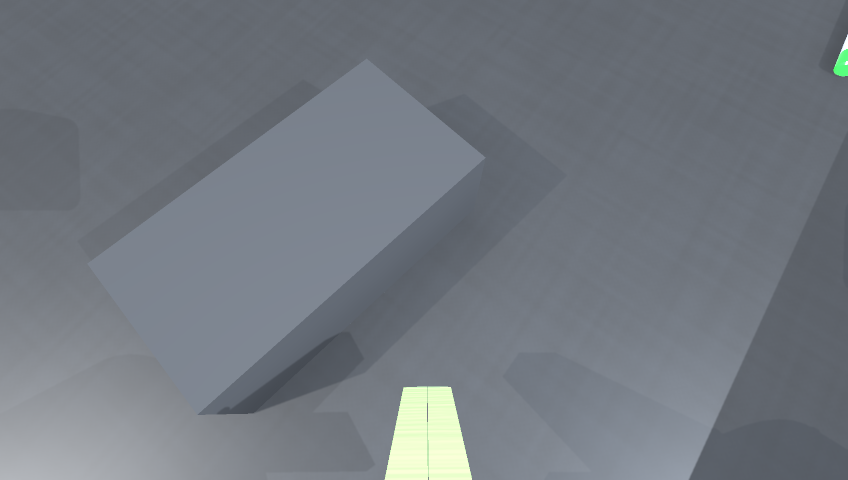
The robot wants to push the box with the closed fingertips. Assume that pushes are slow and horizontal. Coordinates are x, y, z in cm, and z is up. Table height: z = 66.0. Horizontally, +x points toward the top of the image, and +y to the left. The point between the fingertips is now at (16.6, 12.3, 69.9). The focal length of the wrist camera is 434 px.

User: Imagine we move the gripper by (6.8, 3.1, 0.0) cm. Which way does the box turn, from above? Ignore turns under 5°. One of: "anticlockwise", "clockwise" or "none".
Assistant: anticlockwise
